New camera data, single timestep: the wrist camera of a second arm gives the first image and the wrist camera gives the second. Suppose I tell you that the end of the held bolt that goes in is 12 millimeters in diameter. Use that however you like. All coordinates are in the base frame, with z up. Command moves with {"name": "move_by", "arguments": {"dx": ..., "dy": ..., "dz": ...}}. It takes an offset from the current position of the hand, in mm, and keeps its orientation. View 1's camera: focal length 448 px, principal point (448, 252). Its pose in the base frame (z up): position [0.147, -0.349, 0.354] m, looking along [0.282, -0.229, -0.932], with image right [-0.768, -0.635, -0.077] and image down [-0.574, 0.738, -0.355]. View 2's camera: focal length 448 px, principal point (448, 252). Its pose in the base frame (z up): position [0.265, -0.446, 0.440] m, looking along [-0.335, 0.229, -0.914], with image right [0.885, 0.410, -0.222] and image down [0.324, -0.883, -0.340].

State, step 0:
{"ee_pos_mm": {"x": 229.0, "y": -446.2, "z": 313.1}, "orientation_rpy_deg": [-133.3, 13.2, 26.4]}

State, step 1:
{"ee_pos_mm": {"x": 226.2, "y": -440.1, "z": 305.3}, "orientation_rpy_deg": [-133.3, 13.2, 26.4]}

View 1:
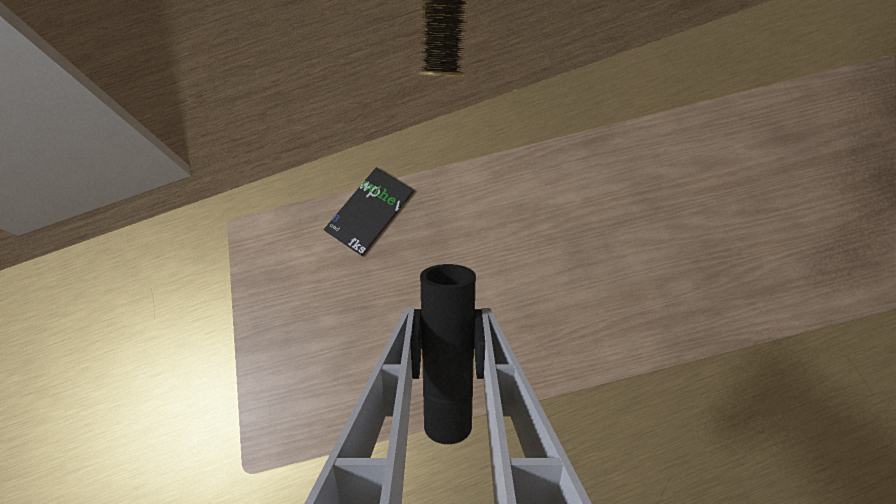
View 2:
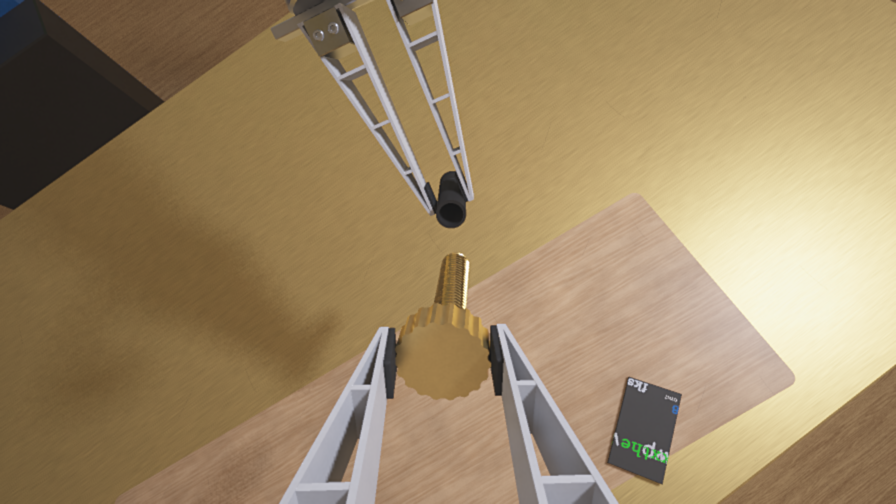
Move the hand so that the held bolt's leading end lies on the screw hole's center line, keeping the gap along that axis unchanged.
{"name": "move_by", "arguments": {"dx": -2.5, "dy": 0.2, "dz": 1.8}}
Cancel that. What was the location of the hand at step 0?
{"x": 229.0, "y": -446.2, "z": 313.1}
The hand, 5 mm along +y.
{"name": "move_by", "arguments": {"dx": 0.0, "dy": 5.0, "dz": 0.0}}
